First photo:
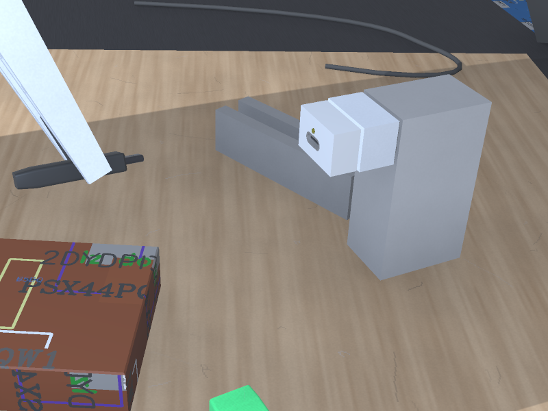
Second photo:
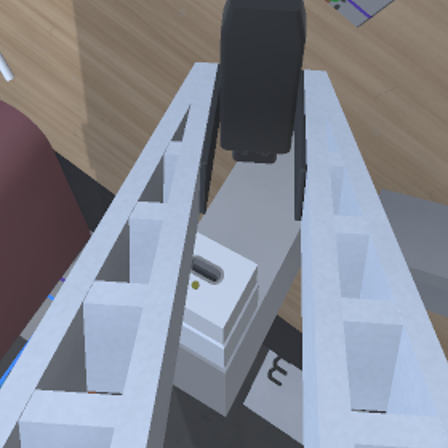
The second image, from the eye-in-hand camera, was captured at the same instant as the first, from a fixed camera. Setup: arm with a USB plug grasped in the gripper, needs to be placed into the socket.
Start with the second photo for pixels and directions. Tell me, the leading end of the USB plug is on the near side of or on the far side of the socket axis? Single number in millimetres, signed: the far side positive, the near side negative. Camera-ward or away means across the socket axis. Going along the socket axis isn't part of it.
-6.2
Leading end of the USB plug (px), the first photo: [141, 157]

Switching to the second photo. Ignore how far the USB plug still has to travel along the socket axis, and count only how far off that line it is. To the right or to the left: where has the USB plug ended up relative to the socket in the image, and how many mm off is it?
To the right, 10.8 mm
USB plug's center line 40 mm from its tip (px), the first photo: [27, 178]
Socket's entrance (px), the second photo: [204, 269]
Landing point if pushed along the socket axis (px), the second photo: [248, 293]
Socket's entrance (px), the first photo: [312, 141]
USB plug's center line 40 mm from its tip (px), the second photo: [264, 15]
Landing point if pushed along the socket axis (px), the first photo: [297, 126]
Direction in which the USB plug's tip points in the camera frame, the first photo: [0.91, -0.20, 0.37]
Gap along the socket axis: 63.5 mm
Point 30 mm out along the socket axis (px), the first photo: [240, 155]
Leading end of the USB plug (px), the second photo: [254, 157]

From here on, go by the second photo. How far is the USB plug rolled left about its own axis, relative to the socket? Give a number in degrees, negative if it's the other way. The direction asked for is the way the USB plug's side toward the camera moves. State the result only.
-25

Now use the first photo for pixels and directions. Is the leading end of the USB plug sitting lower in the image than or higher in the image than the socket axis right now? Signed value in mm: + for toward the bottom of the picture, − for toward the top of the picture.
-6.5

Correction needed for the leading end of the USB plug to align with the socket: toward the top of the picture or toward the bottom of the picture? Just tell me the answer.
Down

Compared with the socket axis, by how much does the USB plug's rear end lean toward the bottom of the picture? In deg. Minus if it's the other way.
-1

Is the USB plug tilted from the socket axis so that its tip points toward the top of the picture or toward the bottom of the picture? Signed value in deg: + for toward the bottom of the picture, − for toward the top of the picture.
1

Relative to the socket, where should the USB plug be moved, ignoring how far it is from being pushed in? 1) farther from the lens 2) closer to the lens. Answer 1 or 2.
2

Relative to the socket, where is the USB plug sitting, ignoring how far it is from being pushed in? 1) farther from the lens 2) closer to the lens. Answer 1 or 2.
1
